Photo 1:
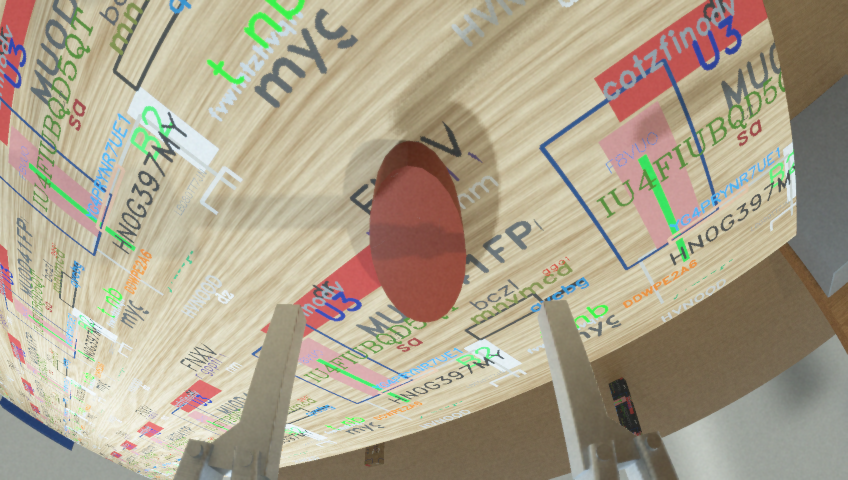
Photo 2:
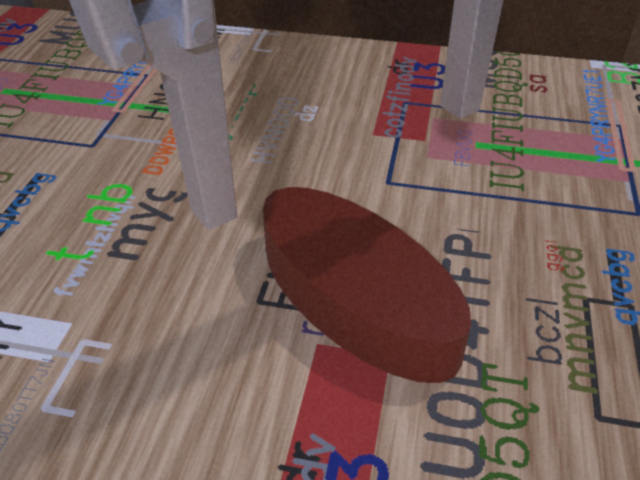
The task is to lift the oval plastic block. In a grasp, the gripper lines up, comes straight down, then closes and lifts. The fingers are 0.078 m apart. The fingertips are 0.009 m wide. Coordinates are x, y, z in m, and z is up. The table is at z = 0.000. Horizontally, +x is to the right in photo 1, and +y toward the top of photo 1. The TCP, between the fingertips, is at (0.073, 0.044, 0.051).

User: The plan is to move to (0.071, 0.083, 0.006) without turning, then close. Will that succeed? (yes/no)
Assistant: no

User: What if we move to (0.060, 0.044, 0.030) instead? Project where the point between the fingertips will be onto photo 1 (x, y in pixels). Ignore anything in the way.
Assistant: (384, 267)

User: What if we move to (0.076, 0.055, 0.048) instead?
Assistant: (431, 282)

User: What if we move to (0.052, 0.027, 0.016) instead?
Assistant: (369, 271)

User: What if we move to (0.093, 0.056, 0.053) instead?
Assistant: (488, 293)

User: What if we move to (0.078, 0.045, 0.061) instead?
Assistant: (438, 335)

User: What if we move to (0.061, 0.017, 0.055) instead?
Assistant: (388, 366)

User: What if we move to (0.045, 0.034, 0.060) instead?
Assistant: (338, 353)
